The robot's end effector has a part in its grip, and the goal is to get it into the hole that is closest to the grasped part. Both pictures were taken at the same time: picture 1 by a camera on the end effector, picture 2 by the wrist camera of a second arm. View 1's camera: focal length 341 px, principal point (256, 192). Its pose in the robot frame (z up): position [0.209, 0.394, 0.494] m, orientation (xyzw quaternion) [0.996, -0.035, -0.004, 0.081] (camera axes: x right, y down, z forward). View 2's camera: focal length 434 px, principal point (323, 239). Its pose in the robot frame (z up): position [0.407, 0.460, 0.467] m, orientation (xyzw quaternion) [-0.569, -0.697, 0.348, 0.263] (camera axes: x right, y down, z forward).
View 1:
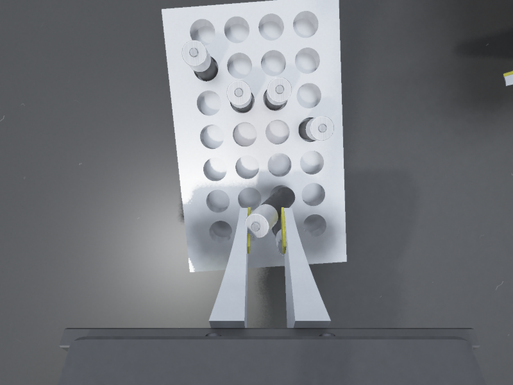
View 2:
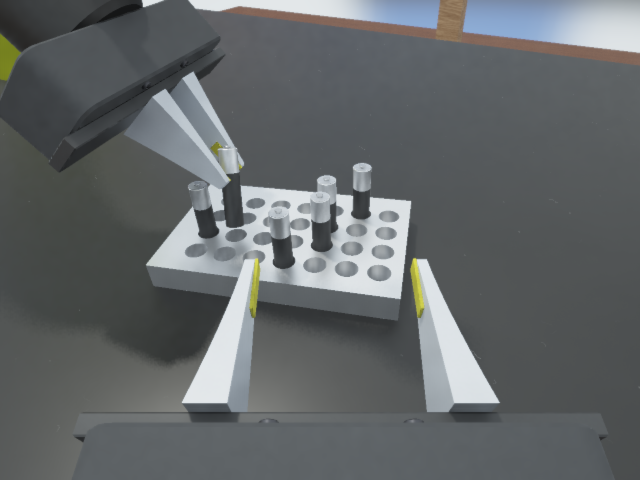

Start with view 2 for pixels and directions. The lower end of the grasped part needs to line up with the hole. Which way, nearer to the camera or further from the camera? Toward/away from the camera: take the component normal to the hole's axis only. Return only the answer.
Further
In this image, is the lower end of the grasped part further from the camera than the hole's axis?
No
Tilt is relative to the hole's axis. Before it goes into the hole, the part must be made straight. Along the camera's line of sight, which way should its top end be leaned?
Toward the camera
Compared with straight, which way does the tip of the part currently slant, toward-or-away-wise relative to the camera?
Toward the camera
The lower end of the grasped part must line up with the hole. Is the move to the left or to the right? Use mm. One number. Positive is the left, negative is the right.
1
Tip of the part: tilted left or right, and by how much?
Left by 5°
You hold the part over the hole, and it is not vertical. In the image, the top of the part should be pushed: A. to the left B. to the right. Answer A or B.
A
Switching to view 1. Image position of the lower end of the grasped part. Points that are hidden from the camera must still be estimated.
(285, 196)
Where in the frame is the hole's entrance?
(281, 196)
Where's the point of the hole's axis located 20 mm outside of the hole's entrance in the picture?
(284, 204)
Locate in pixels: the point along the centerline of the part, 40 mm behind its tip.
(259, 222)
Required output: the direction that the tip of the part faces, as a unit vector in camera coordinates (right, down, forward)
[0.34, -0.26, 0.90]
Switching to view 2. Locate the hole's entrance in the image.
(236, 235)
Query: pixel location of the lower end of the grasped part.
(235, 225)
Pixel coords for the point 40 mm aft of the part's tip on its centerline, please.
(228, 155)
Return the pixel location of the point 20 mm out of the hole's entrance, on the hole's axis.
(230, 207)
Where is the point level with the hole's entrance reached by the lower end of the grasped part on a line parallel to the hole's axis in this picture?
(237, 237)
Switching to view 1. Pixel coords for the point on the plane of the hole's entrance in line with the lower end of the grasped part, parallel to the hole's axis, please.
(284, 193)
